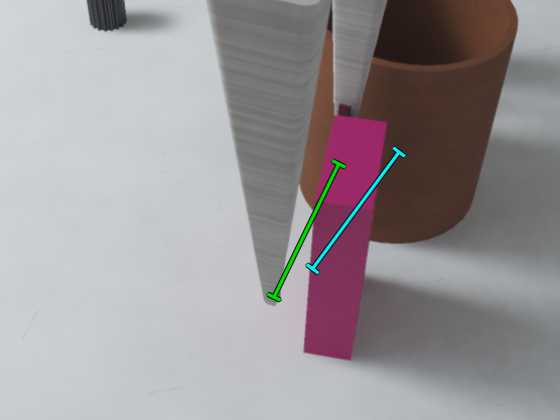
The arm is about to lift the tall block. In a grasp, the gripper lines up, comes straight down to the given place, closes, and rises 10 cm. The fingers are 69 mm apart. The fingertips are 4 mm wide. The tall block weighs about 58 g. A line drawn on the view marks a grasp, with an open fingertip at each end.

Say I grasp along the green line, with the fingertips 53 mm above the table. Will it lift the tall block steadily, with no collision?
No.
